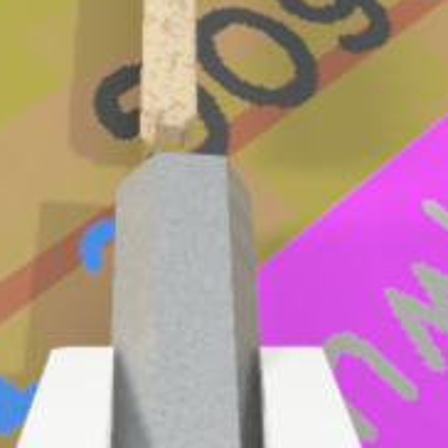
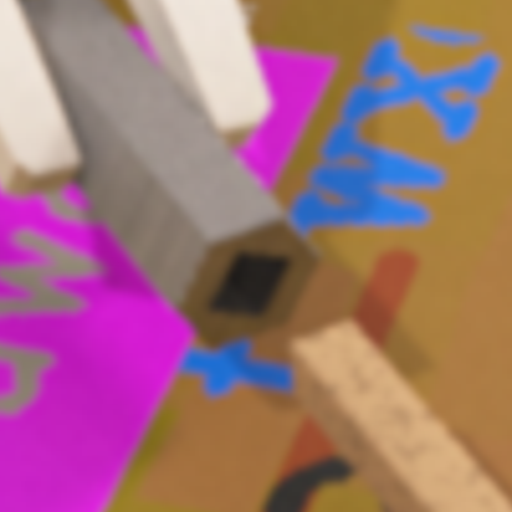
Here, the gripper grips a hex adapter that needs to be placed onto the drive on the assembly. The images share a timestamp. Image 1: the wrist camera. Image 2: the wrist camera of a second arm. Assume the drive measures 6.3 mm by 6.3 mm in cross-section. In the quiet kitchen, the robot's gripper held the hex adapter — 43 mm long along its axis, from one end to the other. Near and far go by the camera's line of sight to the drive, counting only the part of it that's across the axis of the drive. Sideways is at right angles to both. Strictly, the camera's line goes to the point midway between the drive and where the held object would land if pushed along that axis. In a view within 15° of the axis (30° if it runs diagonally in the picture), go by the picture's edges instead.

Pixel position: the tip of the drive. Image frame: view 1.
[168, 133]
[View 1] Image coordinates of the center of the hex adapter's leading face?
[184, 189]
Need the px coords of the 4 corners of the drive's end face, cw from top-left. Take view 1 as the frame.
[149, 118], [192, 122], [186, 148], [145, 145]
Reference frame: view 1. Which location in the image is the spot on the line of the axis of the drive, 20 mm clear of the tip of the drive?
[167, 279]
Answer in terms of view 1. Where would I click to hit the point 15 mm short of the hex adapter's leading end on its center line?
[186, 304]
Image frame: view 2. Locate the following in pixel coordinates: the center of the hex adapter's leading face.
[249, 284]
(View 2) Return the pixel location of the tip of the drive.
[314, 349]
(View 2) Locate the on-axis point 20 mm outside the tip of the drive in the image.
[213, 229]
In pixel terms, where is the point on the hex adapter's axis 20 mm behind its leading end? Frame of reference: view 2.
[152, 167]
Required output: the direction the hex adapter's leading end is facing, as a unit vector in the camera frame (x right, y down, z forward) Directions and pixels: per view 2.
[0.48, 0.51, -0.71]
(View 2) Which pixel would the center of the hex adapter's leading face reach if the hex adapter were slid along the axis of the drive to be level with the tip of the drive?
[297, 341]
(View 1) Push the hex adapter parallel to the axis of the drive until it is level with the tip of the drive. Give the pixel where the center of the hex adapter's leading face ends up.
[183, 126]
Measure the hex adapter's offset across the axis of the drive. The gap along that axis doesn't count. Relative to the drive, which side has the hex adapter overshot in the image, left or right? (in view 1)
Right
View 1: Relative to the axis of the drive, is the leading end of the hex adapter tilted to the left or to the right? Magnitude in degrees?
0°
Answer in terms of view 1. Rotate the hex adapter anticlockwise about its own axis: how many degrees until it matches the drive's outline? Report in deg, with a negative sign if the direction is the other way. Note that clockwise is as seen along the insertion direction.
-31
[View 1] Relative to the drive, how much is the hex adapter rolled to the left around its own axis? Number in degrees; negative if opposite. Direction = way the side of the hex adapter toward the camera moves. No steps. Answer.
31
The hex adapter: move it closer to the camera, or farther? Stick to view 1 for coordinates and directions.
Farther
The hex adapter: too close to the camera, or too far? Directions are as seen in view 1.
Too close
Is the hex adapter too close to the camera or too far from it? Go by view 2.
Too close
